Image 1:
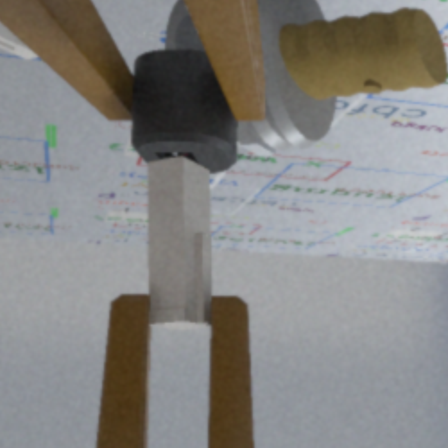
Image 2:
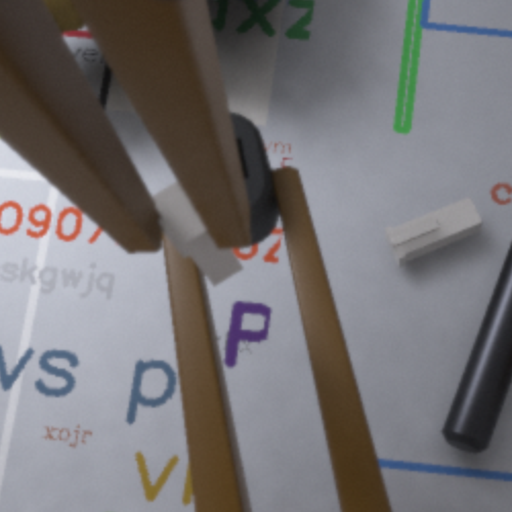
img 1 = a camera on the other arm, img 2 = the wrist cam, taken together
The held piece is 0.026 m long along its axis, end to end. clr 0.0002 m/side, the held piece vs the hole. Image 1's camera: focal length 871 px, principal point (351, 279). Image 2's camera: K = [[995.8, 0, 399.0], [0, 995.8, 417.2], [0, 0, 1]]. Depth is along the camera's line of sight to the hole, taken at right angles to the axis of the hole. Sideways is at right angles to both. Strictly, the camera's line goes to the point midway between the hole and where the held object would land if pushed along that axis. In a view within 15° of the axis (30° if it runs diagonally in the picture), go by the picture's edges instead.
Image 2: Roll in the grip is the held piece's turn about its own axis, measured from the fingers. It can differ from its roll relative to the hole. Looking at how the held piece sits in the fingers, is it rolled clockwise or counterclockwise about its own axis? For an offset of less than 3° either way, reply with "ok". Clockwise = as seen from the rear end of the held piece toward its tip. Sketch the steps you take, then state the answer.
Across its tip, its midline runs from (203, 268) to (232, 250)
Square in the fingers, that would run from (201, 260) to (235, 258)
So it's rolled about 29° counterclockwise
Answer: counterclockwise
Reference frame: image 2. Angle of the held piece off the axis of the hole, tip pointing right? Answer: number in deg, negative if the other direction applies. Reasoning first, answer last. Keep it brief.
Tip at (218, 259)
20 mm back along its center line: (192, 223)
If it were straight, that would be at (197, 222)
The difference has a component of 5.2 px left
At about 5.93 px/mm, that's 5.2 / 5.93 = 0.9 mm
Its rear end leans asin(0.9 / 20) = 3° that way, so its tip points right
Answer: +3
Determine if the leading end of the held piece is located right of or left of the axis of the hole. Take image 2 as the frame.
left
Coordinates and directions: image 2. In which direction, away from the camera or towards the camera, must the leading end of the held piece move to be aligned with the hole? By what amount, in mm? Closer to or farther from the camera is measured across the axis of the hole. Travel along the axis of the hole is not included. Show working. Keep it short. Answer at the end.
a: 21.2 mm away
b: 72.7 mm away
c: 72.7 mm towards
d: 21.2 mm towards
Image 2: tip at (218, 259), hole at (227, 161)
Image 1: tip at (179, 165), hole at (178, 159)
Let g be the gap along the axis, d the offset away from image 2's camera, and s the offset to the right in image 2
s ≈ -9.7 mm
In image 2 it looks -16.2 mm out along the axis: 0.43 g + 0.9 d + 0.05 s = -16.2
In image 1 it looks 0.8 mm out along the axis: 0.96 g + 0.26 d + 0.12 s = 0.8
Solving: g = 7.8 mm, d = -21.2 mm
Answer: a
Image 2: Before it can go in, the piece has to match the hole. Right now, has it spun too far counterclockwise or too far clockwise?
counterclockwise
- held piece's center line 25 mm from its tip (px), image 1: (181, 318)
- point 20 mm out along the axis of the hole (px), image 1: (174, 263)
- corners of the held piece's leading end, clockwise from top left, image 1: (147, 161), (183, 155), (209, 168), (175, 174)
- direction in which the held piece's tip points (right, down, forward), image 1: [-0.04, -0.99, 0.16]
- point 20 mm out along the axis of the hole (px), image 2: (209, 115)
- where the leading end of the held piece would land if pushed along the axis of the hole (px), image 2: (224, 272)
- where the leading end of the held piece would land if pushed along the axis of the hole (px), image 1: (180, 119)
